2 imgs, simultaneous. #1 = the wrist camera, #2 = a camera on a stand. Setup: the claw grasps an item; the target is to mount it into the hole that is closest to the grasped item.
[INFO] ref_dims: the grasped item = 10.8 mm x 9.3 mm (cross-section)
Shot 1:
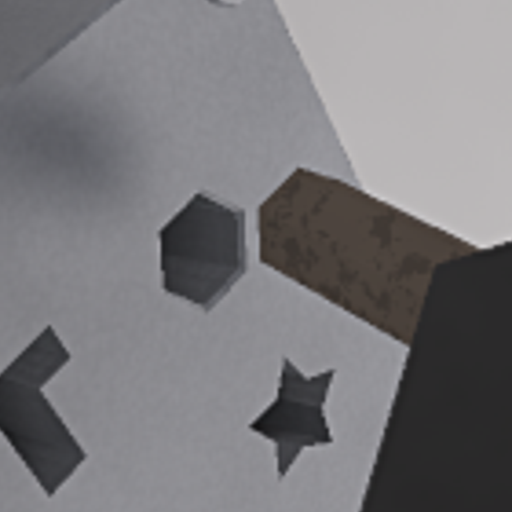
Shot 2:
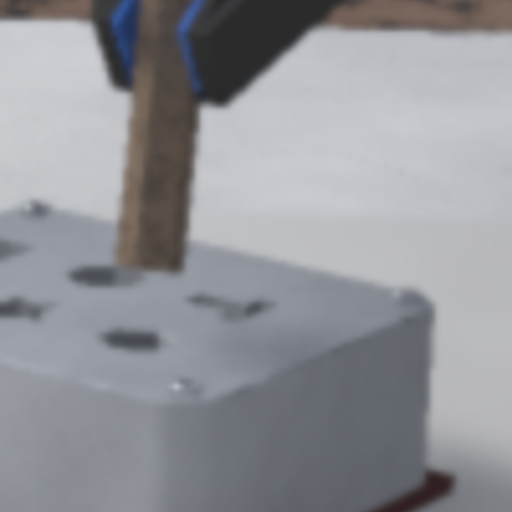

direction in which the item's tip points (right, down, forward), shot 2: [-0.11, 0.99, 0.10]
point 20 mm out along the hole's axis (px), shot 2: [141, 215]
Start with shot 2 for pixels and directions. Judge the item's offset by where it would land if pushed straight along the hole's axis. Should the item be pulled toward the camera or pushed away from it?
pushed
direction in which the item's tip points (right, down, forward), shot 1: [-0.70, -0.30, 0.65]
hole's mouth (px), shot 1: [204, 250]
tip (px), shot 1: [300, 220]
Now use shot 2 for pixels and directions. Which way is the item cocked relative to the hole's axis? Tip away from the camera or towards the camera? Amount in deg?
13° towards
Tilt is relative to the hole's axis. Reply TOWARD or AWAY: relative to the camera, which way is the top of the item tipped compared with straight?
AWAY
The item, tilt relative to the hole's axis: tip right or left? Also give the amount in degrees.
4° left
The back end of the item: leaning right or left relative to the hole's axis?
right
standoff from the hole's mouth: 12.8 mm
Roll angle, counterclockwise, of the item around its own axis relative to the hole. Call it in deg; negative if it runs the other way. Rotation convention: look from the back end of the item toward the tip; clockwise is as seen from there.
9
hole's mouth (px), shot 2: [137, 339]
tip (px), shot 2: [149, 269]
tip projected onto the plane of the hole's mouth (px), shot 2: [146, 348]
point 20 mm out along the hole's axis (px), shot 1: [357, 278]
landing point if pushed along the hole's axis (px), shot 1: [205, 205]
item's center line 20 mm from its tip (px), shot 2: [162, 139]
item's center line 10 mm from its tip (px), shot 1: [368, 256]
